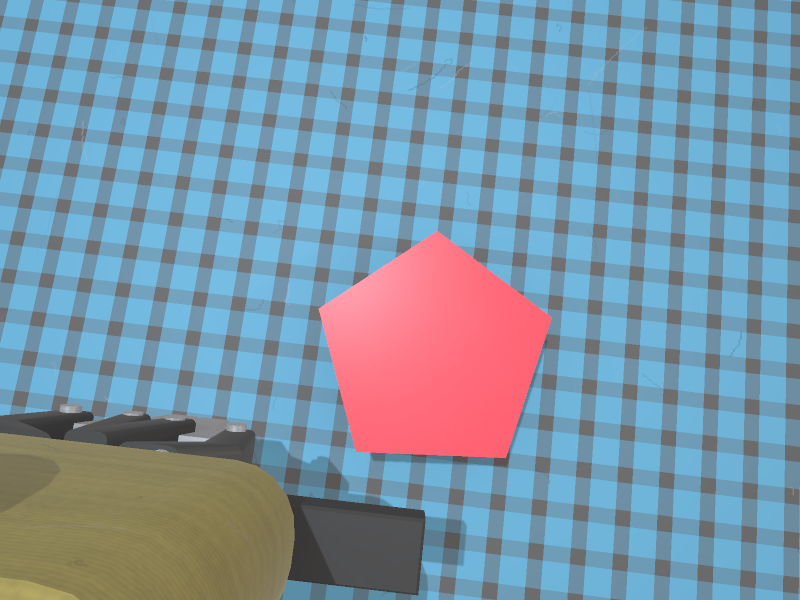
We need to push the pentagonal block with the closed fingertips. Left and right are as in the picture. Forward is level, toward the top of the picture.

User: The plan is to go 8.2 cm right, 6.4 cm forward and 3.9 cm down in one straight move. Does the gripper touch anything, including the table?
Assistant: Yes
